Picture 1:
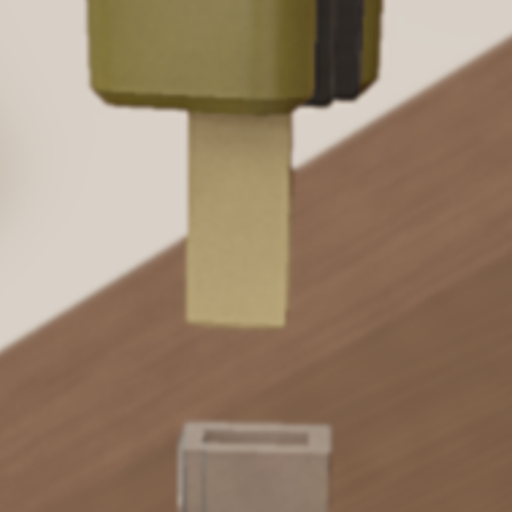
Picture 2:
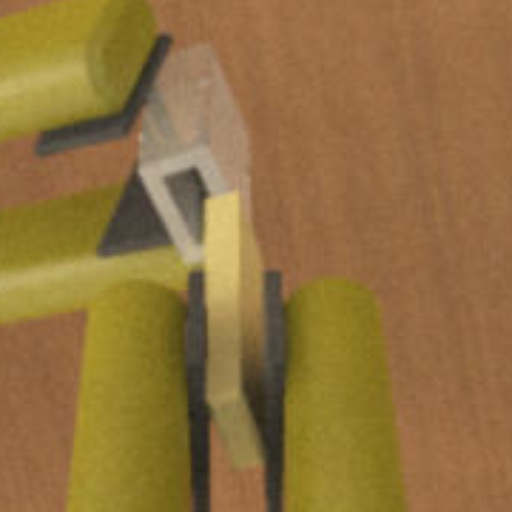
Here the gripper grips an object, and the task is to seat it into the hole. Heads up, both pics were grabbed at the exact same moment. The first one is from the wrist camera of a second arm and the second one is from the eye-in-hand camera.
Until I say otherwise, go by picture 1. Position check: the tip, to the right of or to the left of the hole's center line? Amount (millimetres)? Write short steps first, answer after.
Tip at x=238, y=324, hole at x=256, y=437
Gap along the axis ≈ 10.8 mm
Pushed straight in, it lands at x=237, y=419
Its miss has a component of 18.7 px to the left
Scale that way ≈ 9.03 px/mm
Offset = 18.7 / 9.03 = 2.1 mm
Answer: Left, 2.1 mm
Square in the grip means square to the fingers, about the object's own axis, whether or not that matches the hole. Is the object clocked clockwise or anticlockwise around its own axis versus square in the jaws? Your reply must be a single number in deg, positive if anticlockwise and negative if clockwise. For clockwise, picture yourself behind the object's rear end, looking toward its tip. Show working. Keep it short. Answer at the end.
Across its tip, its midline runs from x=196, y=322 to x=280, y=326
Square in the fingers, that would run from x=199, y=319 to x=277, y=329
So it's rolled about 16° anticlockwise
Answer: 16
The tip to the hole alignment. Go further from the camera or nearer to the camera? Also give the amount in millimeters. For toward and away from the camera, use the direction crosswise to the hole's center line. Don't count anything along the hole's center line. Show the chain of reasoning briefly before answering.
Picture 1: tip at x=238, y=324, hole at x=256, y=437
Picture 2: tip at x=235, y=227, hole at x=196, y=207
Let g be the gap along the axis, d the offset away from picture 1's camera, and s the offset to the right in picture 1
s ≈ -2.1 mm
In picture 1 it looks 12.2 mm out along the axis: 0.95 g + 0.32 d = 12.2
In picture 2 it looks 4.7 mm across the axis (right is positive): 0.9 d + 0.44 s = 4.7
Solving: g = 10.7 mm, d = 6.2 mm
Answer: Nearer, 6.2 mm
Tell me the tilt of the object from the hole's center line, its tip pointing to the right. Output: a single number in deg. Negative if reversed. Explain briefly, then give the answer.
Tip at x=238, y=324
20 mm back along its center line: x=240, y=131
If it were straight, that would be at x=239, y=131
The difference has a component of 1.2 px to the right
At about 9.72 px/mm, that's 1.2 / 9.72 = 0.1 mm
Its rear end leans asin(0.1 / 20) = 0° that way
Answer: 0
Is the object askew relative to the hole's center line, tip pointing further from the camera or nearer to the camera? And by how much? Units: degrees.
0°
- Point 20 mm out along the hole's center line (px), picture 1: x=258, y=250
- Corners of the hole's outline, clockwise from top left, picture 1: x=205, y=429, x=308, y=431, x=308, y=445, x=201, y=443
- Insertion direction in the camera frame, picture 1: [-0.01, 0.90, 0.44]
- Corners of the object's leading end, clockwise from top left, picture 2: x=213, y=199, x=234, y=194, x=256, y=255, x=235, y=260
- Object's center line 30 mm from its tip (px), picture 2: x=236, y=395
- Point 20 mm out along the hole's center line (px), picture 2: x=194, y=304
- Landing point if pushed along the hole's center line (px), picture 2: x=234, y=177
